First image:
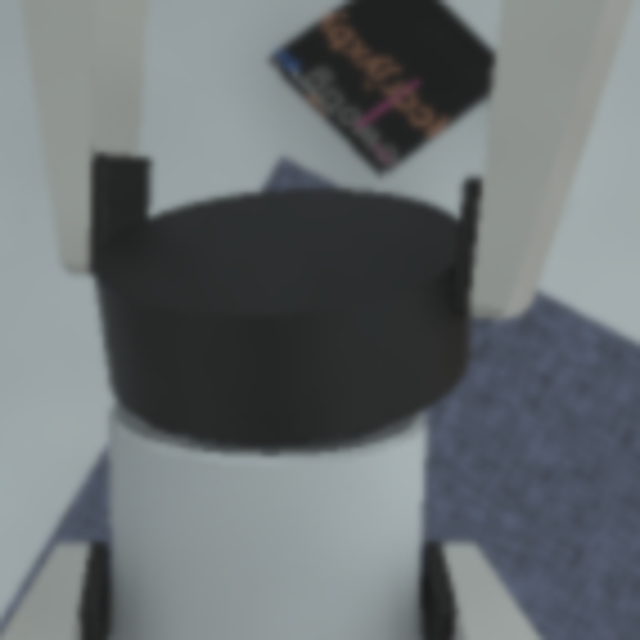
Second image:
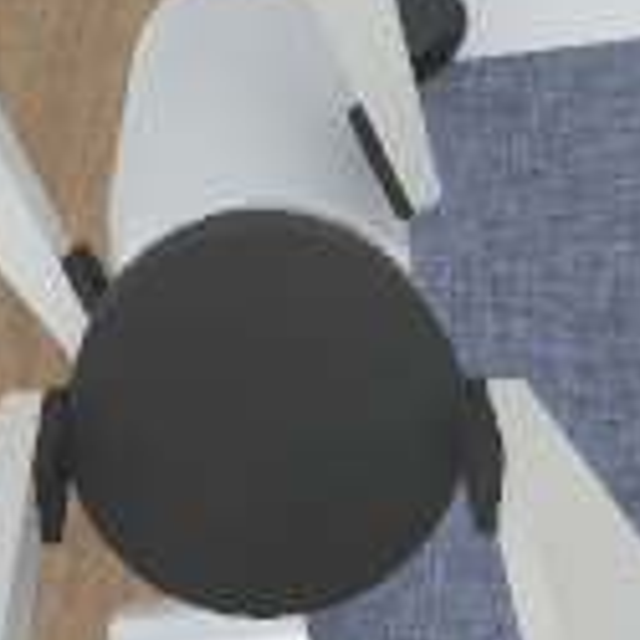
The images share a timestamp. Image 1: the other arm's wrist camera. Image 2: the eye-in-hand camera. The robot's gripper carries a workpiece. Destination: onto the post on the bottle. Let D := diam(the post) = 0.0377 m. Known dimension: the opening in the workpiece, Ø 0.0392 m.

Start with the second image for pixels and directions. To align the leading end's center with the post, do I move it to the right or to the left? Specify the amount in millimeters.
Right, 1.5 mm
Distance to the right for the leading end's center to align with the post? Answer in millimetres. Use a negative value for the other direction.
+1.5
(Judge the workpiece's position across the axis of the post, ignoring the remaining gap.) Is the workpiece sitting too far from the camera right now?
Yes
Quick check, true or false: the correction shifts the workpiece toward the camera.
True
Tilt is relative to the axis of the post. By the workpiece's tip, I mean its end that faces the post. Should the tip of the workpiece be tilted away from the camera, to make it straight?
No
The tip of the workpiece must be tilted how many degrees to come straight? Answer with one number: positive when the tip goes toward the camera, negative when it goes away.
+10°
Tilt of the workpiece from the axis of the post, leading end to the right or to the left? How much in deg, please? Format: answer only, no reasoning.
Left, 1 deg
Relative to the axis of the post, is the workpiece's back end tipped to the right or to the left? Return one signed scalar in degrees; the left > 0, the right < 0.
-1
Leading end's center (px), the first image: [288, 363]
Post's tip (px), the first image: [266, 407]
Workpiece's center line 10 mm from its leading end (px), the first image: [282, 284]
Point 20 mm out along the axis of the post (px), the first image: [268, 238]
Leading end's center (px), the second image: [260, 393]
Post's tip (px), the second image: [269, 350]
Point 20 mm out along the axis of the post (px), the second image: [277, 427]
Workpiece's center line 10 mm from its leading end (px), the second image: [264, 417]
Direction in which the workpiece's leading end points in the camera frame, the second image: [0.00, -0.23, 0.97]
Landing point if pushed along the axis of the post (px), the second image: [259, 376]
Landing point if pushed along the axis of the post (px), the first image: [287, 401]
